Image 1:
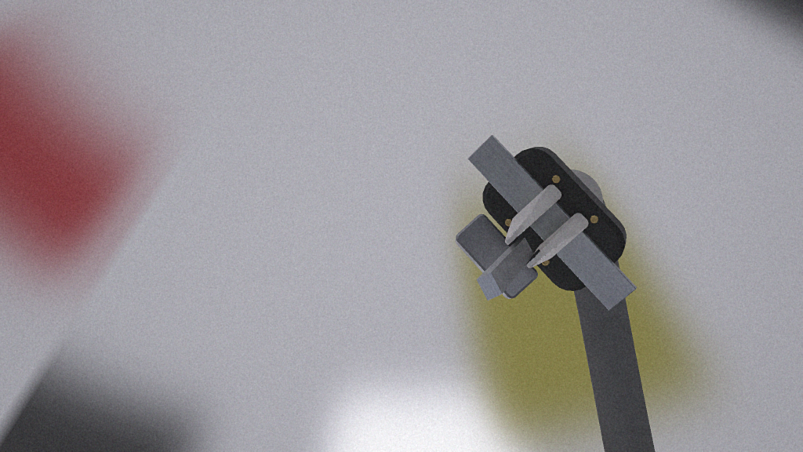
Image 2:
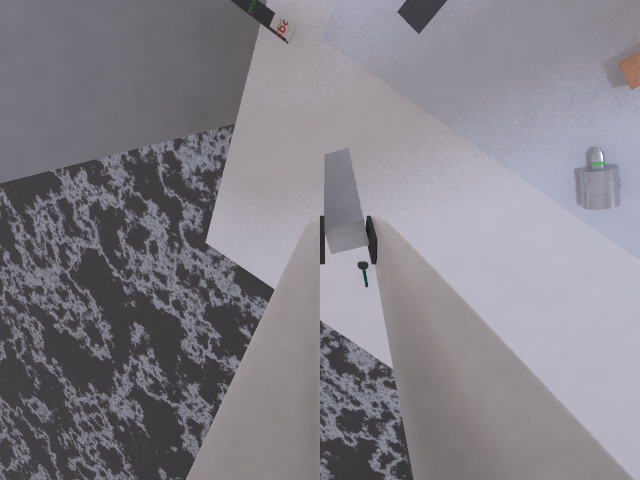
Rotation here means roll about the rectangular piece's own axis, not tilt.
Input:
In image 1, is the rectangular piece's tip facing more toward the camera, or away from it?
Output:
Toward

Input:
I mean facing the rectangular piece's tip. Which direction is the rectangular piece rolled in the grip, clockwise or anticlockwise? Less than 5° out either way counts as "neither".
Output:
Clockwise

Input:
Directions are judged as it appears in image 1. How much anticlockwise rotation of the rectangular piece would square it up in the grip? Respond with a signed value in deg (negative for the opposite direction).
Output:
15

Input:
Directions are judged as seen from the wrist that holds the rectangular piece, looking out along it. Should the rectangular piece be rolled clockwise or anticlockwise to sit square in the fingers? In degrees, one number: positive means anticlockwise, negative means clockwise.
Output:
-15
